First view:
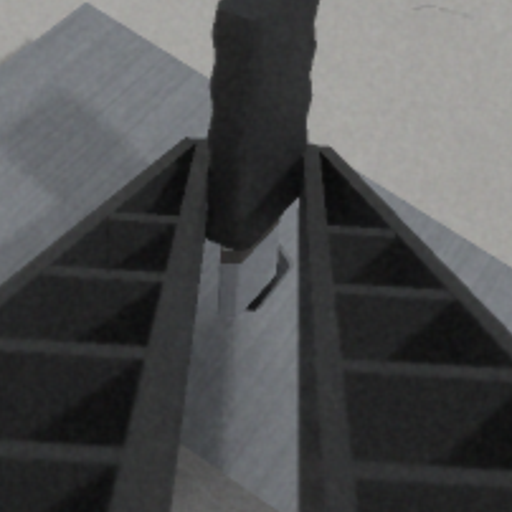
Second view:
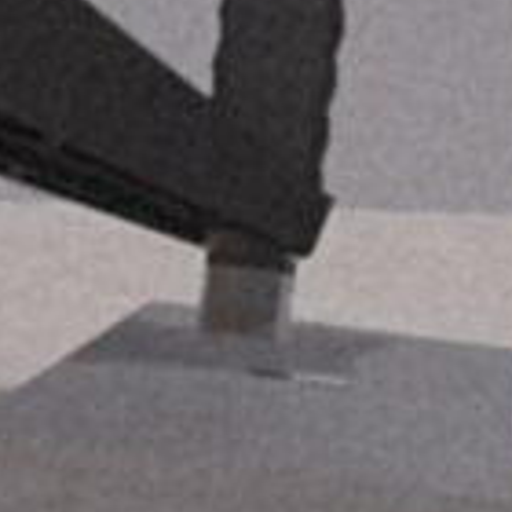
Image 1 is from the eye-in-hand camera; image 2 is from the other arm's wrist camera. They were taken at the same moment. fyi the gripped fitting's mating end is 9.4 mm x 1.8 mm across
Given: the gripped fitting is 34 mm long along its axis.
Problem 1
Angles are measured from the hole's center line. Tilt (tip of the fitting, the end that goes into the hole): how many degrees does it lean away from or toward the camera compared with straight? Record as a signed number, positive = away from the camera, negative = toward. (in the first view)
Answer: -3°
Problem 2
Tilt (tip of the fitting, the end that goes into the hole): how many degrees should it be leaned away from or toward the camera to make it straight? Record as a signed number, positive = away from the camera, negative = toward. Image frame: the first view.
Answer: 3°
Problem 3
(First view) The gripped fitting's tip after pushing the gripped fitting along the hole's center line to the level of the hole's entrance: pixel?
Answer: (238, 316)
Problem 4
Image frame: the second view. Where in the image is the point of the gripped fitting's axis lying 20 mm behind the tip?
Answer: (266, 134)
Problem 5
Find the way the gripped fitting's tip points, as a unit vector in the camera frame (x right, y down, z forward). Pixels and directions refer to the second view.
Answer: [-0.14, 0.99, 0.06]
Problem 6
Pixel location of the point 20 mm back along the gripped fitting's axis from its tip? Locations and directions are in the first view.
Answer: (260, 121)
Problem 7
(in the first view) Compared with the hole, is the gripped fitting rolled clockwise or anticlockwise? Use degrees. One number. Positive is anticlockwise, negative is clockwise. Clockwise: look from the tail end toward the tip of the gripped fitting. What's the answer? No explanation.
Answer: -3
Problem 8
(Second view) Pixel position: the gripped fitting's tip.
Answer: (239, 335)
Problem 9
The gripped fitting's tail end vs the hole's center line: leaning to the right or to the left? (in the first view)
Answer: left
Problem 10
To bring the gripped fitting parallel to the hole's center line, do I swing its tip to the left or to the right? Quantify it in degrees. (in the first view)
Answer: 16 degrees left
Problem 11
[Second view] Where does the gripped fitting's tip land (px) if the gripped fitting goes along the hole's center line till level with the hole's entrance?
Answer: (236, 370)
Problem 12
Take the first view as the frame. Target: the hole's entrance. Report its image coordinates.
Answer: (261, 278)
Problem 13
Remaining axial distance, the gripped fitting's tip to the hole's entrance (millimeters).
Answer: 3.6 mm
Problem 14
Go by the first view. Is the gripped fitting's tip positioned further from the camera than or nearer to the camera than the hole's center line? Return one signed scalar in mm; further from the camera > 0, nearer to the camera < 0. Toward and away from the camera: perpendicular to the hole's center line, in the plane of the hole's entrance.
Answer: -6.1
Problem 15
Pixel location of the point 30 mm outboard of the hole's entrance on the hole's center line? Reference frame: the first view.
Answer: (363, 61)
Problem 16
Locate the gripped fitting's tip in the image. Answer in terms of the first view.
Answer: (249, 292)
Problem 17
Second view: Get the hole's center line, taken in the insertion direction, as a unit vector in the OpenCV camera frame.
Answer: [-0.11, 0.93, 0.35]
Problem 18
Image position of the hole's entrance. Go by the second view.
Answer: (296, 377)
